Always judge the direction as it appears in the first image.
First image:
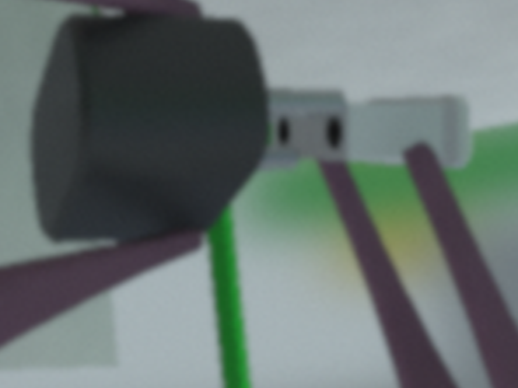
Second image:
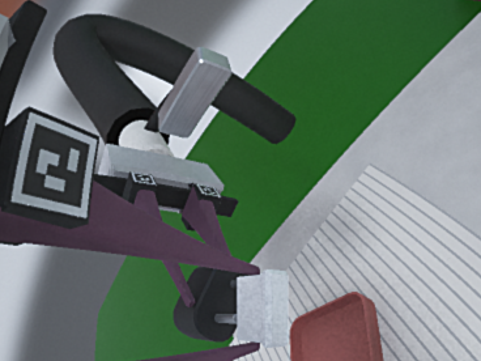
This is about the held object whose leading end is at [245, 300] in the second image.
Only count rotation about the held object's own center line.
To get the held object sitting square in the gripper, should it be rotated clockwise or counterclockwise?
clockwise
